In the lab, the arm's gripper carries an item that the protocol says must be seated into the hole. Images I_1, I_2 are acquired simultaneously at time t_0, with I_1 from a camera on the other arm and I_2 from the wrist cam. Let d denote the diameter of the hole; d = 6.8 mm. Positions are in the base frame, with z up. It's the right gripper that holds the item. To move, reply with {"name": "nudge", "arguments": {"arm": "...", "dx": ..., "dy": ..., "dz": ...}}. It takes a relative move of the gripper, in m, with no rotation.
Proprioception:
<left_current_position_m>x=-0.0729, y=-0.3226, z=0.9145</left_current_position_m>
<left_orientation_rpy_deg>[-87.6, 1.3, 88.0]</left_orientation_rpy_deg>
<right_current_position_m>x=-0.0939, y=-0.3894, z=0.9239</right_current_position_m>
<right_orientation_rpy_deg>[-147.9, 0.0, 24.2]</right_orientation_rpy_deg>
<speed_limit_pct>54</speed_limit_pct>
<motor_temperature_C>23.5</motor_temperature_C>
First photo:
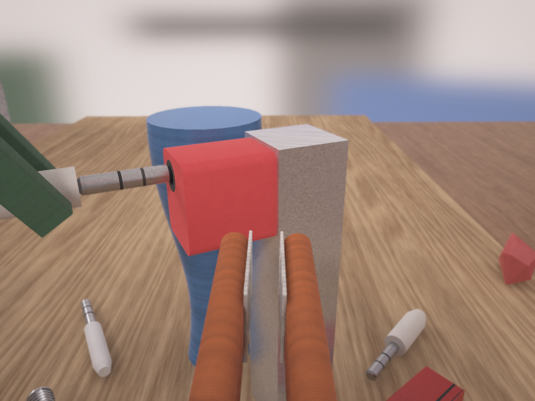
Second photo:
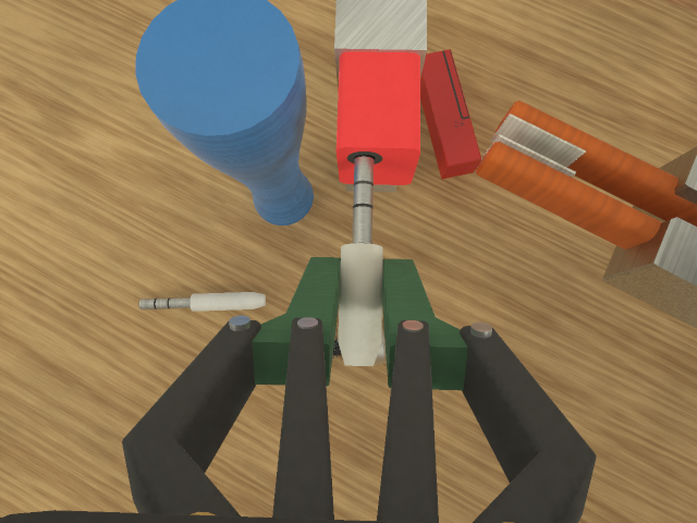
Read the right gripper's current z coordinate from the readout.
0.9239
